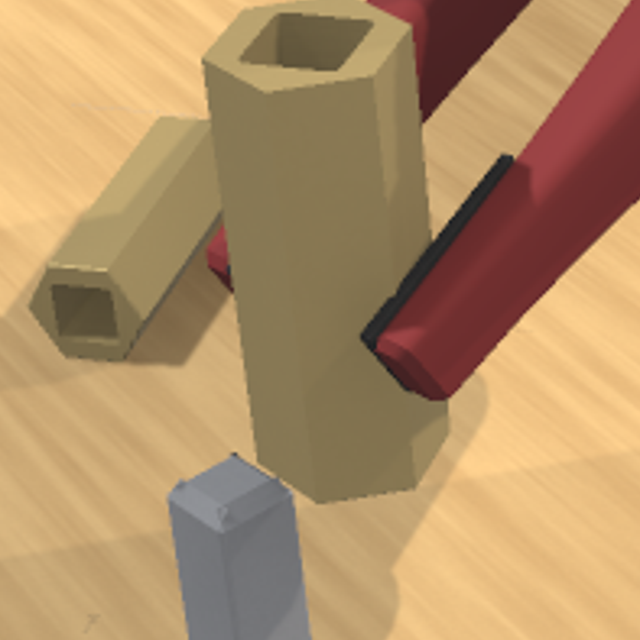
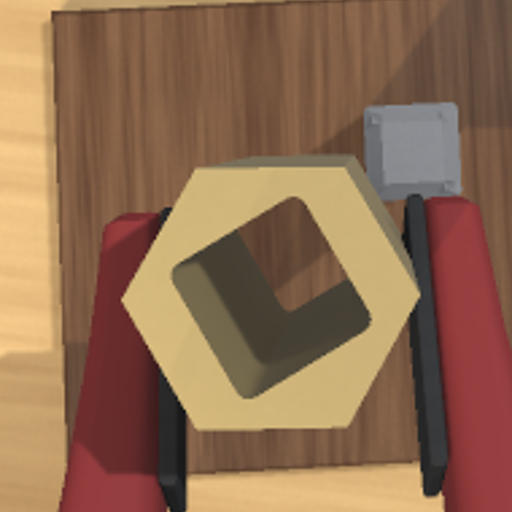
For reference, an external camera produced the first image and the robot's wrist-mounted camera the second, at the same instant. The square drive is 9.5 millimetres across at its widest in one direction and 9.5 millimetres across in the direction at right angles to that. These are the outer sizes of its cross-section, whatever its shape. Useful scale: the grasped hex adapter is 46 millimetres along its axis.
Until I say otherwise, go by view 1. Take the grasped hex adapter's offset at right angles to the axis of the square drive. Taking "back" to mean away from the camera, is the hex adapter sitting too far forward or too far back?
too far forward
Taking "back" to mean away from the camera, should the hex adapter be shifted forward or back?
back
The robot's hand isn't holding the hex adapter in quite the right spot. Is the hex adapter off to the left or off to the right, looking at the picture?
It's off to the right.
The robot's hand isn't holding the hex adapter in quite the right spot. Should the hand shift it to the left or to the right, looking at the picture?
It should shift it to the left.
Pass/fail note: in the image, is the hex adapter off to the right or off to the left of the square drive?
Off to the right
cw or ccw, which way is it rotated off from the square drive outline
ccw
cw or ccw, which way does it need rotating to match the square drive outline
cw
